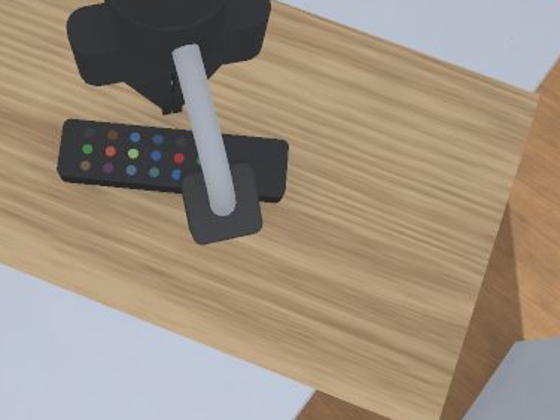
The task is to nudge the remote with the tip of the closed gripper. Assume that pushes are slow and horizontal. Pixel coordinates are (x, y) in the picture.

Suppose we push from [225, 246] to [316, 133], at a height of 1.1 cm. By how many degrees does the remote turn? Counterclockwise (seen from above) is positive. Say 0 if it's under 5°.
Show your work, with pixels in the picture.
In the picture, it goes mostly up.
The center of mass is at [173, 161].
The push's line passes right of the center of mass.
Pushing up, right of the center of mass, turns it counterclockwise.
Answer: 18
